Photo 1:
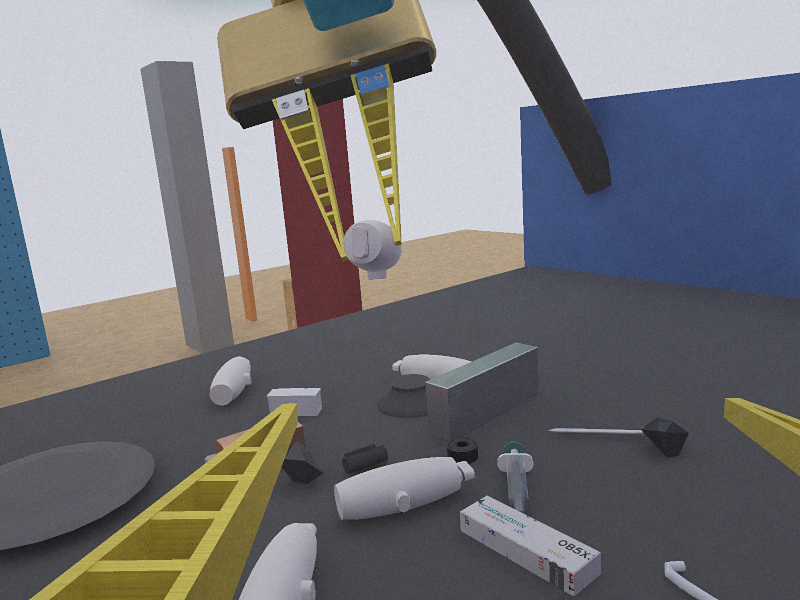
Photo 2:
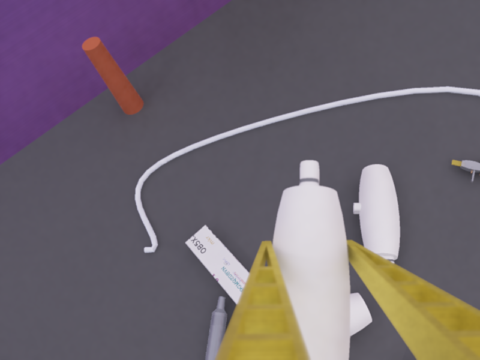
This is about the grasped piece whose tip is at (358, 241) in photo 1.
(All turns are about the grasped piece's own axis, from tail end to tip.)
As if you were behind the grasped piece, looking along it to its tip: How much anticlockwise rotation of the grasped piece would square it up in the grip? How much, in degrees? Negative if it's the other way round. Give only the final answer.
-13

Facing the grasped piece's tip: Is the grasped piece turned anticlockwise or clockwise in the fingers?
clockwise
